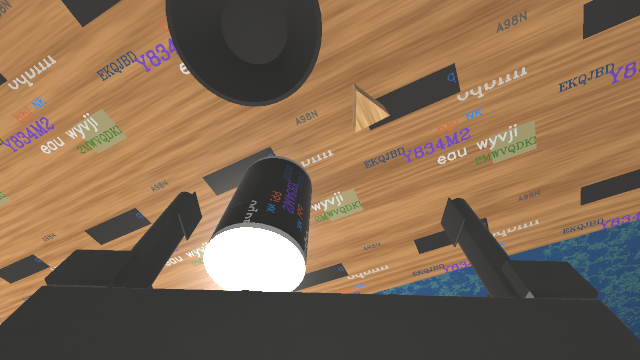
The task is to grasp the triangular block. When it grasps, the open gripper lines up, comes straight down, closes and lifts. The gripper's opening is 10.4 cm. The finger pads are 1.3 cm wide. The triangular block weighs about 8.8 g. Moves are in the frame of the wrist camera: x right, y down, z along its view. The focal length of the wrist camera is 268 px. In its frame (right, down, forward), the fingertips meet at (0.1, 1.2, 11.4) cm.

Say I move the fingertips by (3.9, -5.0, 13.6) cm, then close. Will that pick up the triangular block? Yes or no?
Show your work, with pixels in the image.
Open fingertips: (306, 137) and (417, 139)
Their height above the table: 1.0 cm
Way in: clear.
Between the pads: nothing. They close 0.7 cm to the side of it.
Answer: No

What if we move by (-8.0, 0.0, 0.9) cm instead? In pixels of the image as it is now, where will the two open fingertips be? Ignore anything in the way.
(34, 203) and (259, 208)

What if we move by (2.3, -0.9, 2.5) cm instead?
(265, 183) and (465, 188)

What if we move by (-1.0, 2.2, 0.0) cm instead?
(176, 256) and (421, 262)

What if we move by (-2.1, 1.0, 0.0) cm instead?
(150, 227) and (395, 233)
